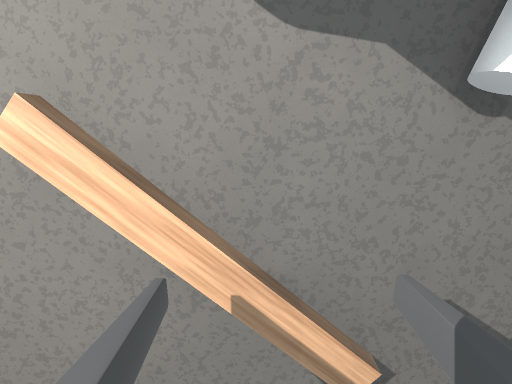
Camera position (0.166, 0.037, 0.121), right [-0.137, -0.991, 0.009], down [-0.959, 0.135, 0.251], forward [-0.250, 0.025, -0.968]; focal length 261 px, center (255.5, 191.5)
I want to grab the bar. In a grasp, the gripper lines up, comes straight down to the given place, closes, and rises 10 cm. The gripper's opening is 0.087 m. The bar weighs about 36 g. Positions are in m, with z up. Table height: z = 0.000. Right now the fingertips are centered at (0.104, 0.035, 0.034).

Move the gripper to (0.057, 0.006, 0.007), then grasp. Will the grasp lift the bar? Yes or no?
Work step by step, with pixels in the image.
Open fingertips: (259, 330) and (425, 328)
Their height above the table: 0.007 m
Way in: a finger hits the bar at (259, 329).
Answer: No

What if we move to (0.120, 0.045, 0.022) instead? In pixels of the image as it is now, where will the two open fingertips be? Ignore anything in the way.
(144, 242) and (357, 240)

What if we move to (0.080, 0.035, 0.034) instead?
(180, 343) and (394, 340)

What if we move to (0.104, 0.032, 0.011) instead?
(190, 260) and (377, 257)

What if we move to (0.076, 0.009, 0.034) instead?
(246, 343) and (459, 340)

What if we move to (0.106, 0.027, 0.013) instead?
(199, 257) and (389, 254)
